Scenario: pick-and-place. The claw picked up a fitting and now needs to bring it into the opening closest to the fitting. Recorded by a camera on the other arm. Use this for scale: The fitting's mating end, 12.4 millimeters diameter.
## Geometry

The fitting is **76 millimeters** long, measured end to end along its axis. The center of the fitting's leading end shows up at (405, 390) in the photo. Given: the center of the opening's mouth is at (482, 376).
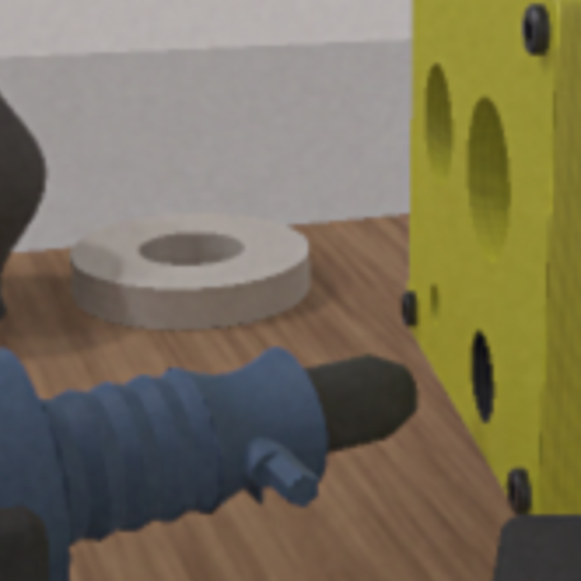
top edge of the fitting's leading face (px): (400, 363)
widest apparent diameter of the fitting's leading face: 54 px
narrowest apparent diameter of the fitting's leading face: 24 px
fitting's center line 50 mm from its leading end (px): (49, 473)
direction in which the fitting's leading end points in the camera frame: [0.80, -0.16, 0.58]
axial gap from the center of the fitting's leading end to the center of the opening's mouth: 10.6 mm
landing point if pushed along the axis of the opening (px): (477, 383)
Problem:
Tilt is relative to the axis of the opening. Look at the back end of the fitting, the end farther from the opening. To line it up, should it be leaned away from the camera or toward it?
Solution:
Away
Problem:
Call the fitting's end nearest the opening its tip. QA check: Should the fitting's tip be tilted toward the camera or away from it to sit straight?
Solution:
The tip should be tilted 14.7° toward the camera.
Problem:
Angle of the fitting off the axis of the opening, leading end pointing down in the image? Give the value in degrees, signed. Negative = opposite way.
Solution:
-7.2
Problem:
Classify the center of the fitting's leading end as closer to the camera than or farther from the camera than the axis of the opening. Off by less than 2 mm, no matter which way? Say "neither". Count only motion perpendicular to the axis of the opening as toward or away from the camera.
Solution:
farther
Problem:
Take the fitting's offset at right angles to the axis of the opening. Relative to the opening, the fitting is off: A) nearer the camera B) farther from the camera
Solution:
B
